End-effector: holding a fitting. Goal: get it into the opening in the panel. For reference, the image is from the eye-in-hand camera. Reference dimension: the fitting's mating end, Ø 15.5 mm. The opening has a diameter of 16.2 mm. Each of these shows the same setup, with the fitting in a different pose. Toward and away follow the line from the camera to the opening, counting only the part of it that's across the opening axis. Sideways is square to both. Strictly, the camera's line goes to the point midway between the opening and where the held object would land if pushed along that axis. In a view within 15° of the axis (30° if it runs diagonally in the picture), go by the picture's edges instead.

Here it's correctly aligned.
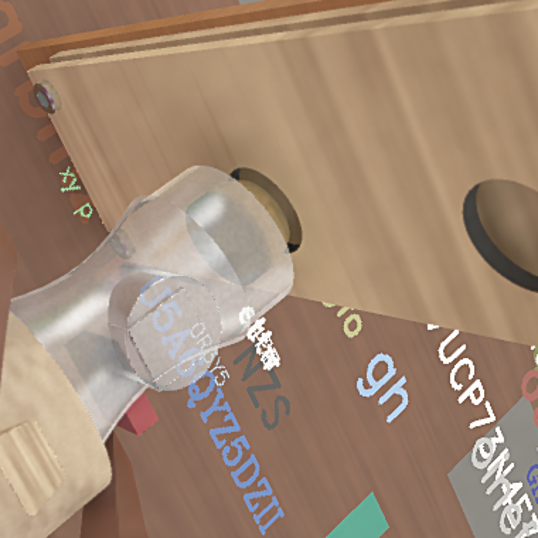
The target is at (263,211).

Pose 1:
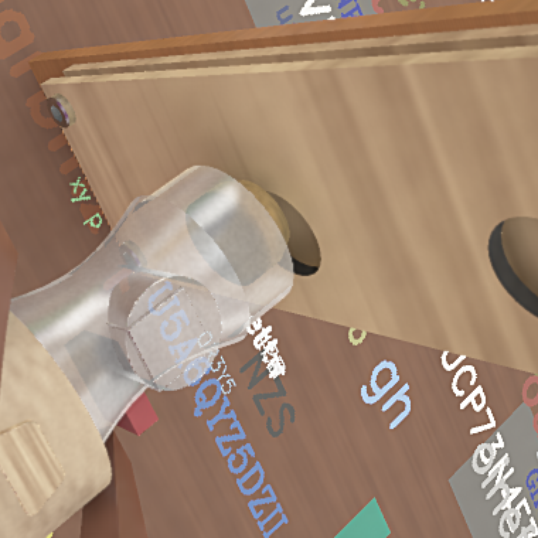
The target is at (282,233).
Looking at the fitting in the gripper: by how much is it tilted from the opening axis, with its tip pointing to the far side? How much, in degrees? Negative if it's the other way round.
0
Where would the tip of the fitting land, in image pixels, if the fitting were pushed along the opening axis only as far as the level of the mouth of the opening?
(265,209)
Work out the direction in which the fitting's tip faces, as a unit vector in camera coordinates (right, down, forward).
[0.76, -0.51, 0.41]
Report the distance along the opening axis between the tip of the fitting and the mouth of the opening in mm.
1.5 mm

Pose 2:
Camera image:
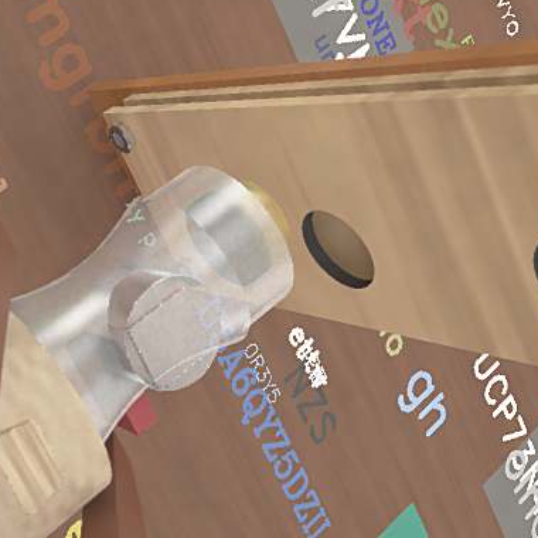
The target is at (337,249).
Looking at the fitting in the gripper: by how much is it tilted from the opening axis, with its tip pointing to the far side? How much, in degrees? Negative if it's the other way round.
0
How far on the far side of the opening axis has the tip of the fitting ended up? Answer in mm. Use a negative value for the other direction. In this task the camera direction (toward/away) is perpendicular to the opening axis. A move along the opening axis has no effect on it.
-12.6
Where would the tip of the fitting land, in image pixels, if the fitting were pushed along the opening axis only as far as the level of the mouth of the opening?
(321,167)
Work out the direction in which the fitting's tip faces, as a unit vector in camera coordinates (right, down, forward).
[0.76, -0.51, 0.41]
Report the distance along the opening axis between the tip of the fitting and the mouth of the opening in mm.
14.9 mm

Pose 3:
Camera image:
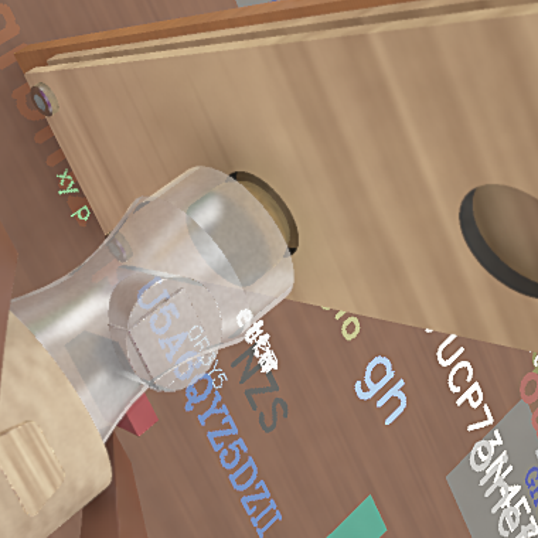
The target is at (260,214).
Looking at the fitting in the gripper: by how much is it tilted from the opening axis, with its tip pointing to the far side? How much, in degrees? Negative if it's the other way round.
0
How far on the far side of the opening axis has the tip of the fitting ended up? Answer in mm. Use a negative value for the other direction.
0.0
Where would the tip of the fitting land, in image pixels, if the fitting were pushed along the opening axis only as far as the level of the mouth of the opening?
(260,214)
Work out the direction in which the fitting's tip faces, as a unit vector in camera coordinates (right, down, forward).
[0.76, -0.51, 0.41]
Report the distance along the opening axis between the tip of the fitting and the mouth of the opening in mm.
0.2 mm

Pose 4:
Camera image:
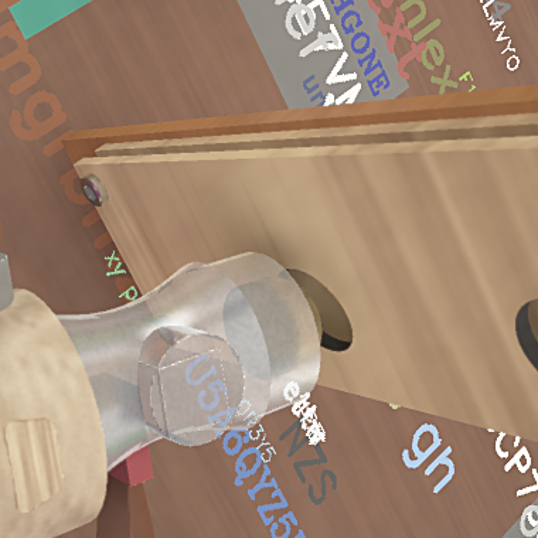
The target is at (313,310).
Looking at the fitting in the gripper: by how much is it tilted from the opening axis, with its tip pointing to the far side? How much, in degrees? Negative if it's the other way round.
10
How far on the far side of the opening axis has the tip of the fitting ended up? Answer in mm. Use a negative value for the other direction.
1.6
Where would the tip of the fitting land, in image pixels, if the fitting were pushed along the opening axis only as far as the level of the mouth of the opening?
(305,308)
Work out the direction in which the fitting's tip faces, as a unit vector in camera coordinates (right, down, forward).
[0.86, -0.20, 0.47]
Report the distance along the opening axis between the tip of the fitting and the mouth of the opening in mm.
2.6 mm
